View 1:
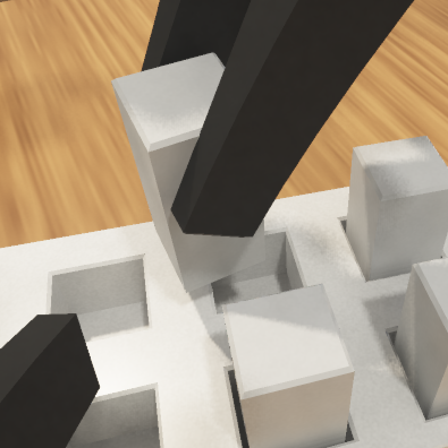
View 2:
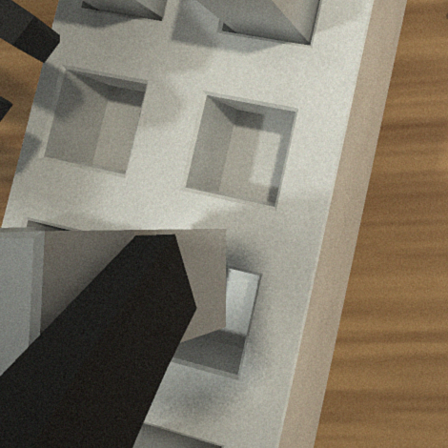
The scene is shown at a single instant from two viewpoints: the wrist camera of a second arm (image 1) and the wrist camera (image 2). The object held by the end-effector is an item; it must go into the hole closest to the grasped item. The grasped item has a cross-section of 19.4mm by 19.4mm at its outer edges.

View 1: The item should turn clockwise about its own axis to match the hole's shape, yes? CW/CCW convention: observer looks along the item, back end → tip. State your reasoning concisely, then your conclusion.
Across its tip, its midline runs from (174,261) to (244,233)
Matched to the hole, that would run from (172,254) to (247,240)
So it's rolled about 14° anticlockwise
Answer: Yes

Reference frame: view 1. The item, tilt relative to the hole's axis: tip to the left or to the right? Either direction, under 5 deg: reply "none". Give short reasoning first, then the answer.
Tip at (210,247)
30 mm back along its center line: (194,157)
If it were straight, that would be at (191,146)
The difference has a component of 2.2 px to the right
At about 5.25 px/mm, that's 2.2 / 5.25 = 0.4 mm
Its back end leans asin(0.4 / 30) = 1° that way, so its tip points to the left
Answer: none

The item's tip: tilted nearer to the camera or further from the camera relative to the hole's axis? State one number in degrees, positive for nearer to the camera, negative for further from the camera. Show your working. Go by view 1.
If it were straight, the item would be seen about 42° from end-on
It's seen about 36° from end-on
Its back end leans 42 - 36 = 6° nearer to the camera, so its tip points further from the camera
Answer: -6

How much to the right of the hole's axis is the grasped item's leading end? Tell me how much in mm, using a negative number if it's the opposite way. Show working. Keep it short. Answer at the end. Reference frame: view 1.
Tip at (210,247), hole at (253,267)
Gap along the axis ≈ 11.0 mm
Pushed straight in, it lands at (215,276)
Its miss has a component of 38.0 px to the left
Scale that way ≈ 4.0 px/mm
Offset = 38.0 / 4.0 = 9.5 mm
Answer: -9.5

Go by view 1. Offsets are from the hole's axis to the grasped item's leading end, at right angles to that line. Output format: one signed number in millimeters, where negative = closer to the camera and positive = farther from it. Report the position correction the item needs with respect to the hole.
0.8

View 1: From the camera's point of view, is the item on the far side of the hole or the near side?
The near side

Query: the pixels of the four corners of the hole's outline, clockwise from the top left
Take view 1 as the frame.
(203,244), (285,229), (306,292), (216,312)

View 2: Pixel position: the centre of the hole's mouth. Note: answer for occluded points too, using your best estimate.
(201,313)

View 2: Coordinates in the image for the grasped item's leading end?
(185,277)

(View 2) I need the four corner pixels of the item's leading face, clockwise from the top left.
(149,234), (224,232), (224,322), (147,320)

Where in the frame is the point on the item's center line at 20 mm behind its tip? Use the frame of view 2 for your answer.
(116,288)

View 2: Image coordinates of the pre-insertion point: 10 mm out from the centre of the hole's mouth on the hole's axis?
(178,322)

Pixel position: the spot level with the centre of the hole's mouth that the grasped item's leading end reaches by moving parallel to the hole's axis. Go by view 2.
(210,271)
